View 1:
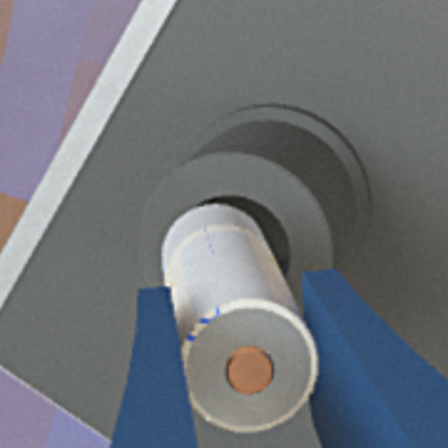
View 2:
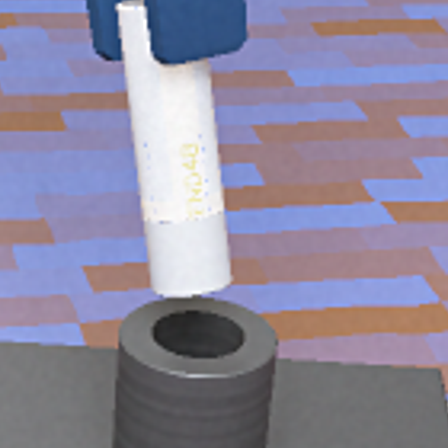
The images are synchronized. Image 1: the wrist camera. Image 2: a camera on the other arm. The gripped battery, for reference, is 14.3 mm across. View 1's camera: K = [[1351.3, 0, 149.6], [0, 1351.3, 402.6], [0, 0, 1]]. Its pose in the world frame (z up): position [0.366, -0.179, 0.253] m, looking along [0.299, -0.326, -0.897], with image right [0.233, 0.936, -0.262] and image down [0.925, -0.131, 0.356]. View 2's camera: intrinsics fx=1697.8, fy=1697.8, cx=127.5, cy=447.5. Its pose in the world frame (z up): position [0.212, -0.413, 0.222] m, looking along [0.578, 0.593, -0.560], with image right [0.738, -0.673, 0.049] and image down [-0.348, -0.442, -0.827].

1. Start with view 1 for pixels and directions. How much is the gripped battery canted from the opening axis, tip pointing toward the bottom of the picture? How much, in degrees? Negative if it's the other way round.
2

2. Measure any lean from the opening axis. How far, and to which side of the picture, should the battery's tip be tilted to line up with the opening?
17° to the right

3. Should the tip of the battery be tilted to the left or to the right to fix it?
The tip should be tilted to the right.

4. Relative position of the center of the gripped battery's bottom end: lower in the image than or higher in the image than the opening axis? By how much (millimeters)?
2.5 mm higher

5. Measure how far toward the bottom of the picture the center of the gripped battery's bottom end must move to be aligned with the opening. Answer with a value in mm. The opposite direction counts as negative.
2.5

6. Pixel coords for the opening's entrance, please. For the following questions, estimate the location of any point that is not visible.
(232, 253)

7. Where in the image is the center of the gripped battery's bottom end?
(214, 255)

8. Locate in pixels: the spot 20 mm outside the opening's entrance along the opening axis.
(200, 292)

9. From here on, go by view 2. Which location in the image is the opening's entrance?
(198, 334)

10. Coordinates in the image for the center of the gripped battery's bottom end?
(191, 286)

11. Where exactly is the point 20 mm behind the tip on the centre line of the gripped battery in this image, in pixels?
(179, 175)

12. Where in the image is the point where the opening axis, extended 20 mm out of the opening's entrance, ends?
(206, 235)

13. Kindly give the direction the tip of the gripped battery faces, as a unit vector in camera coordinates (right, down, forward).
[0.12, 0.93, 0.35]

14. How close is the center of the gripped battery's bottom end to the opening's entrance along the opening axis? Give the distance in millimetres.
10.5 mm

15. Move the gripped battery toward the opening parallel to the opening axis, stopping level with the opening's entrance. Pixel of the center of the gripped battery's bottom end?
(187, 337)

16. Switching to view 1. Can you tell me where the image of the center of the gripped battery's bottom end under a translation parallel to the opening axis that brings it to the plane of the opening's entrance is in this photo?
(230, 236)

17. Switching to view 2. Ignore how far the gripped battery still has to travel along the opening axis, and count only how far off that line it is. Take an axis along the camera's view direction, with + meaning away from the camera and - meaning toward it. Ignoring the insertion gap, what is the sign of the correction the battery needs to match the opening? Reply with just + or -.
+

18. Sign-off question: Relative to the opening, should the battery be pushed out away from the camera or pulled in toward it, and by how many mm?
Out away from the camera, 1.6 mm

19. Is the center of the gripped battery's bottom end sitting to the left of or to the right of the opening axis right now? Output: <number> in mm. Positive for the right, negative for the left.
-1.9

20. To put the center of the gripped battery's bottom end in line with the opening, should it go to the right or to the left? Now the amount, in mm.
1.9 mm right
